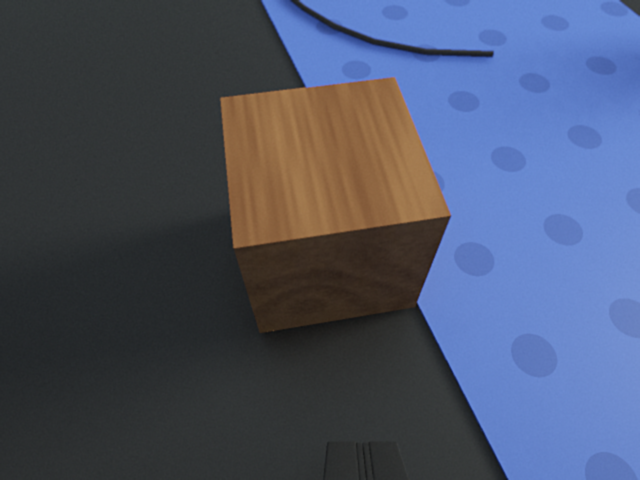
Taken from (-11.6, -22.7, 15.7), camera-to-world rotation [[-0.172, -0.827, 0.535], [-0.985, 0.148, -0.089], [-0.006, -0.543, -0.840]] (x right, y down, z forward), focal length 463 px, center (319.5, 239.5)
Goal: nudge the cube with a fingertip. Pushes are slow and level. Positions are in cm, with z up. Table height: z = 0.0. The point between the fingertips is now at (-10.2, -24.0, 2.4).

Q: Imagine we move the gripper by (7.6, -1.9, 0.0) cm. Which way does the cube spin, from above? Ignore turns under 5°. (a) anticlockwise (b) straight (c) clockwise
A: a

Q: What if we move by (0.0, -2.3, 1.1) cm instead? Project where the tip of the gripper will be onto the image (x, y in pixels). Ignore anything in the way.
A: (454, 441)

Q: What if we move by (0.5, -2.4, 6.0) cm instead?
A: (522, 352)

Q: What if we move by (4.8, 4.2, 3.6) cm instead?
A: (161, 264)

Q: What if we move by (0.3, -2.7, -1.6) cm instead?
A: (445, 444)

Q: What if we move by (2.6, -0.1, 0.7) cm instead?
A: (348, 360)
